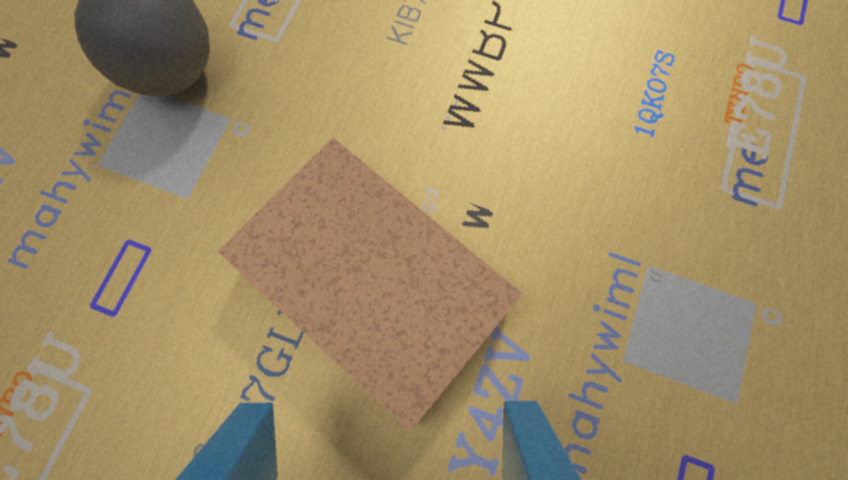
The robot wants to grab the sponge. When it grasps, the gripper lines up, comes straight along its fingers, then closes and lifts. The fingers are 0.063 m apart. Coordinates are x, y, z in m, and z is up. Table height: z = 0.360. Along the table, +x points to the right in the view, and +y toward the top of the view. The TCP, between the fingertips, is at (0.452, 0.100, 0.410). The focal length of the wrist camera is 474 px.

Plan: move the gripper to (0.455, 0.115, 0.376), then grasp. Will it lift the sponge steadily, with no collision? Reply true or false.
false
